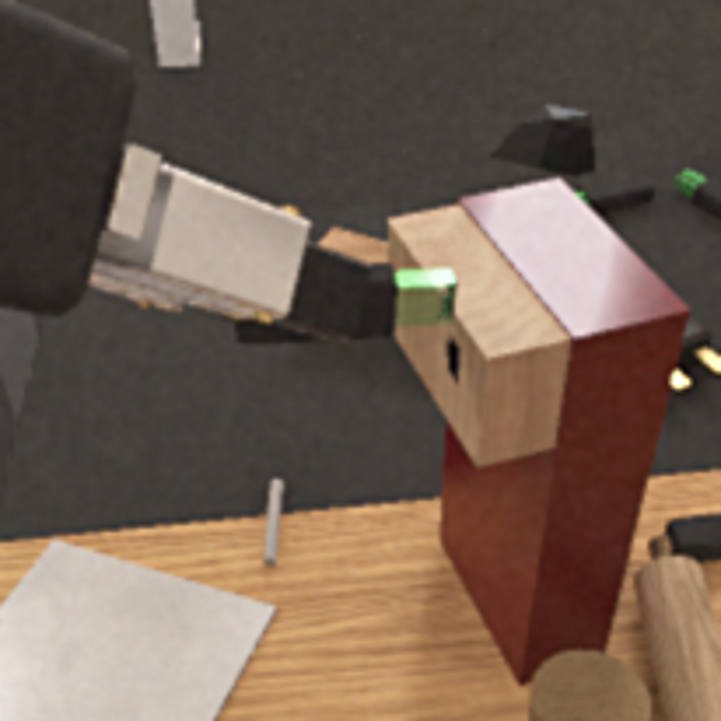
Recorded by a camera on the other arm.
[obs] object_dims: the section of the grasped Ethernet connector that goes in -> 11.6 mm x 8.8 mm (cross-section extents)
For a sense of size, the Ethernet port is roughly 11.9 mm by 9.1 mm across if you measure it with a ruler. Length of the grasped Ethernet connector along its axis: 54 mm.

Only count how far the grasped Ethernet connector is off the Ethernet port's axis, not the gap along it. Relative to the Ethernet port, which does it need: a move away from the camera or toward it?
away
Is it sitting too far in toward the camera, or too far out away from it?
Too far in toward the camera
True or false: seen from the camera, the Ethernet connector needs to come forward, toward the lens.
False
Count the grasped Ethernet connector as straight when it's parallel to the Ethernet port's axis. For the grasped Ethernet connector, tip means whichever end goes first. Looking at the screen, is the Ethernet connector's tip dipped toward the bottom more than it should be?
Yes
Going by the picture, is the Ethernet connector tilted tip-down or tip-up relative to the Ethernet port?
tip-down
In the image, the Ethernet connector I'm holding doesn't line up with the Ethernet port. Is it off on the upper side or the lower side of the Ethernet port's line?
upper
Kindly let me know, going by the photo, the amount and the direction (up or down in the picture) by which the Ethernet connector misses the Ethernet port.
Up, 16 mm
